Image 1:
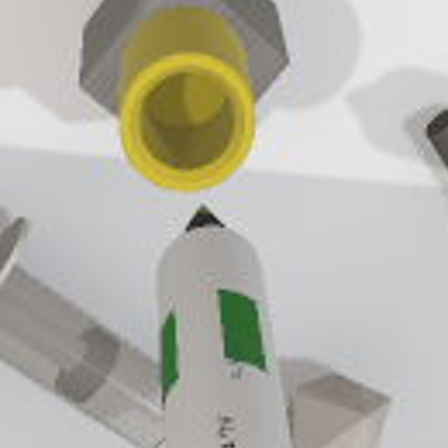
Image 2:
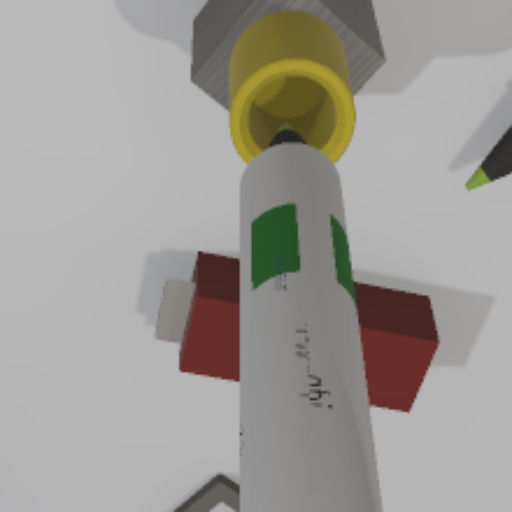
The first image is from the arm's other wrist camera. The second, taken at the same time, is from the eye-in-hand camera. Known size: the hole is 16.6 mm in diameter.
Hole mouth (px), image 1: [187, 126]
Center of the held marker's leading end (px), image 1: [202, 209]
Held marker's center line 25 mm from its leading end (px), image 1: [210, 285]
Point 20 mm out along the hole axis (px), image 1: [191, 177]
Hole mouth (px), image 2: [292, 123]
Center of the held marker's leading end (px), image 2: [285, 127]
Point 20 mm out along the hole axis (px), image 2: [297, 175]
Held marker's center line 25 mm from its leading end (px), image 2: [290, 200]
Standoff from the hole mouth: 16.6 mm
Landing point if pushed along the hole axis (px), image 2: [282, 86]
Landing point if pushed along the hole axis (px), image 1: [198, 166]

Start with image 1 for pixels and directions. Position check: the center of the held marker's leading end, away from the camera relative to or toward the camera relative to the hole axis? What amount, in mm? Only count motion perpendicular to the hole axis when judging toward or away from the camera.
Away, 7.1 mm

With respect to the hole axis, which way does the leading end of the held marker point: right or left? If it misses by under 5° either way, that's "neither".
neither

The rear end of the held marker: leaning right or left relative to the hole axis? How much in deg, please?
0°
